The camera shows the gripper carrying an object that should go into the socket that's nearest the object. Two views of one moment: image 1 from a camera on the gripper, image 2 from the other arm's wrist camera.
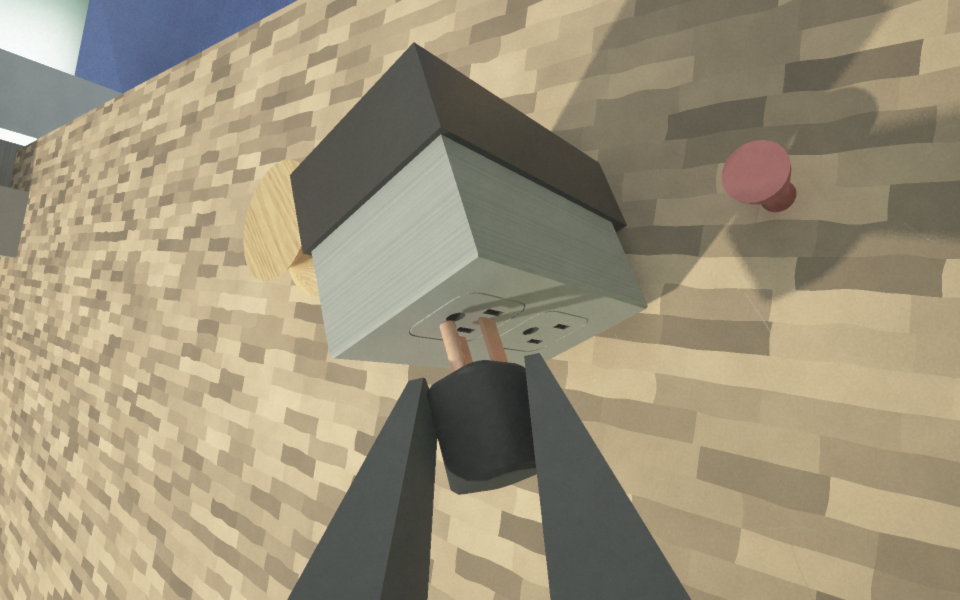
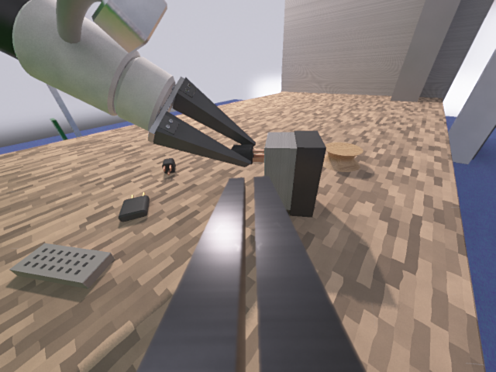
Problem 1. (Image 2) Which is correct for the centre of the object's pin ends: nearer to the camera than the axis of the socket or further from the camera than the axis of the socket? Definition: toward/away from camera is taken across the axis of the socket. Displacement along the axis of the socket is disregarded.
nearer
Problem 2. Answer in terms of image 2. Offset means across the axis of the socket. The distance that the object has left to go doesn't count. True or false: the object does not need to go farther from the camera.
False
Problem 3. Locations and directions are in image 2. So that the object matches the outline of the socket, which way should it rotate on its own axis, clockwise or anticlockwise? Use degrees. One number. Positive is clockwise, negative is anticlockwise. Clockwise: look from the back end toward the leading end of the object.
-0.3
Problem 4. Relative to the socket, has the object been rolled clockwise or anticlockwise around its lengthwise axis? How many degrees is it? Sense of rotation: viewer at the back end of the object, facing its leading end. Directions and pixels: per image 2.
clockwise, 0.3 degrees
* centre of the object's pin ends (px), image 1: [460, 325]
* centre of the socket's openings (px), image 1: [468, 319]
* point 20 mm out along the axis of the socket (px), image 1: [485, 379]
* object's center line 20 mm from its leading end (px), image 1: [478, 386]
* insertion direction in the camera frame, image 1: [-0.26, -0.88, 0.40]
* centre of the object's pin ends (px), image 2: [264, 154]
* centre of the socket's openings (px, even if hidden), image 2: [266, 157]
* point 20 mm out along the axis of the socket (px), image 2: [252, 157]
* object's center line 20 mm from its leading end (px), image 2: [250, 154]
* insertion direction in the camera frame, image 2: [0.99, 0.05, -0.16]
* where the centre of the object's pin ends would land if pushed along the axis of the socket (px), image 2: [266, 155]
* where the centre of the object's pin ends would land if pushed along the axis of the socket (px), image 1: [458, 318]
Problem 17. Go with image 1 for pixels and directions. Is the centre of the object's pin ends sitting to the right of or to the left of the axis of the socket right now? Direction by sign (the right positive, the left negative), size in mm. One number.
-2.9
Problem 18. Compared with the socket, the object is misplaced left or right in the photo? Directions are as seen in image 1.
Left
